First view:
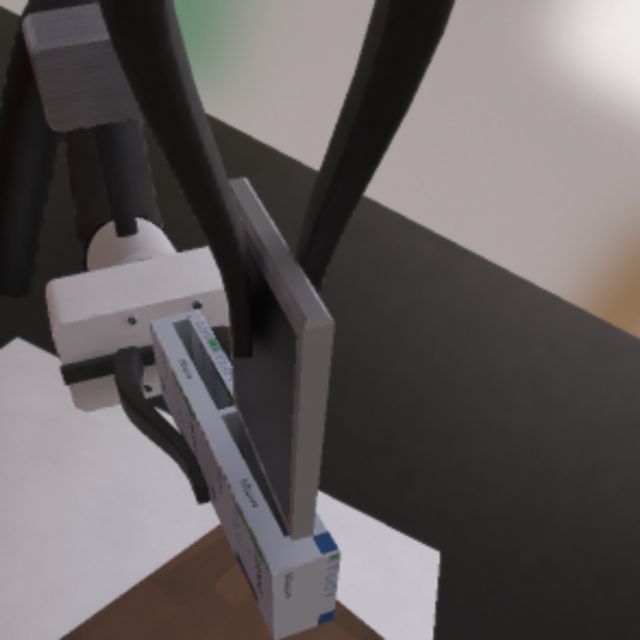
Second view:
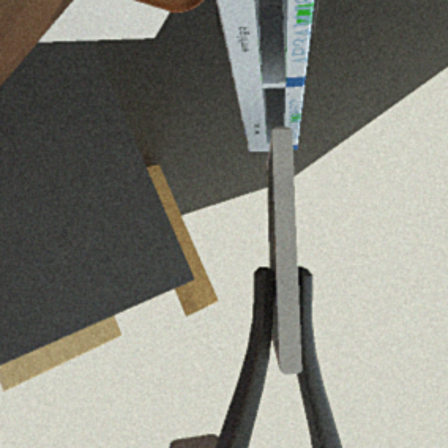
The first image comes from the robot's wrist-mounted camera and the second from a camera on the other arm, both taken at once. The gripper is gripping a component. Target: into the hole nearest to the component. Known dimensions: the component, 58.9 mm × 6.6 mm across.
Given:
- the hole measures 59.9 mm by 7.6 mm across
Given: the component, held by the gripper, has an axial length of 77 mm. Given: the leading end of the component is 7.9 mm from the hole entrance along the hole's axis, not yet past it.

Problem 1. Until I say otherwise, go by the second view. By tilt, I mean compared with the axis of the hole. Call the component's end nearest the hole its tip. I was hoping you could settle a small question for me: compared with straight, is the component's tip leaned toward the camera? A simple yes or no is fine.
Yes

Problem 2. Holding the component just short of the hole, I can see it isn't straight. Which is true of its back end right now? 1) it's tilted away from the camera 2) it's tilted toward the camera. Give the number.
1

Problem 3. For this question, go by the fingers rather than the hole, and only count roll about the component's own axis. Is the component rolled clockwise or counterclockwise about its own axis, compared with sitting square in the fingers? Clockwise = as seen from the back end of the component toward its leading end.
counterclockwise

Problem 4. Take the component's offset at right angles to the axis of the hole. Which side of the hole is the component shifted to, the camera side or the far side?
The far side, 8.0 mm.

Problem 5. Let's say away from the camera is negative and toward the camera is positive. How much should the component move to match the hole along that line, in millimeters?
+8.0 mm

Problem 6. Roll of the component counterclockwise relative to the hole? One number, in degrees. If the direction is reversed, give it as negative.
-3

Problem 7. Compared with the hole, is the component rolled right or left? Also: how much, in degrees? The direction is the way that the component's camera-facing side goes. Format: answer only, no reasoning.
right, 3°
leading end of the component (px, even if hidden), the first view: (270, 467)
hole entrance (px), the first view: (260, 468)
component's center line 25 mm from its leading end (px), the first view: (270, 410)
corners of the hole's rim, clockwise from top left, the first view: (220, 415), (240, 410), (307, 529), (284, 537)
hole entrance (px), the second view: (274, 120)
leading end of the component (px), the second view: (277, 146)
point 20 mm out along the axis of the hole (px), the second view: (276, 170)
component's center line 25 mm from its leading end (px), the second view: (279, 209)
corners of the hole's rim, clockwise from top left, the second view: (262, 88), (285, 87), (284, 143), (267, 144)
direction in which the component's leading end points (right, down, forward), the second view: [-0.02, -0.98, 0.21]
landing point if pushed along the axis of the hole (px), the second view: (276, 127)
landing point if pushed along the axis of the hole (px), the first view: (271, 484)

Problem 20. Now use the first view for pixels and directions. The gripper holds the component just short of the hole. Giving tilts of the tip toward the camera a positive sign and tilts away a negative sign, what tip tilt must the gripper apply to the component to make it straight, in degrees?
+4°

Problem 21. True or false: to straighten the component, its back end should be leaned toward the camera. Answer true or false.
false

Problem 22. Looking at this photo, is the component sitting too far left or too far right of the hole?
It's sitting too far right.

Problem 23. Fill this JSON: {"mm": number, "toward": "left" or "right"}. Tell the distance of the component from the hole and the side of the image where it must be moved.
{"mm": 3.2, "toward": "left"}
